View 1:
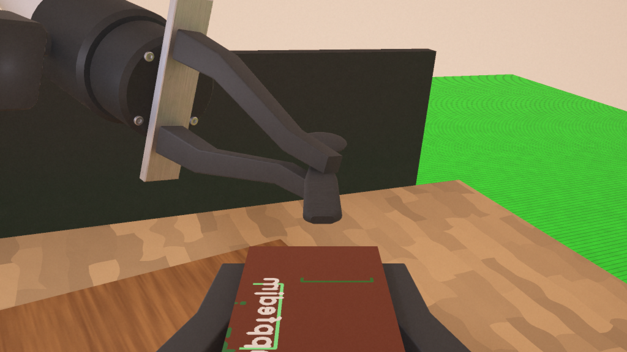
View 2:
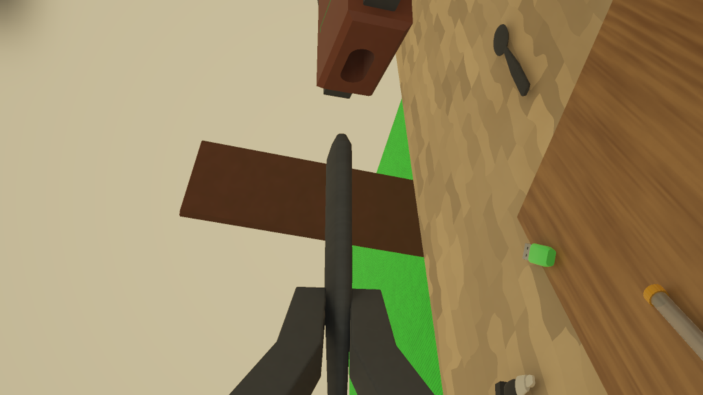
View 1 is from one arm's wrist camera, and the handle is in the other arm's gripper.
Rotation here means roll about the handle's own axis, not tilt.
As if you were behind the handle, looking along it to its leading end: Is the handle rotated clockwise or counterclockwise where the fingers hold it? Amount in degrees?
clockwise, 16°
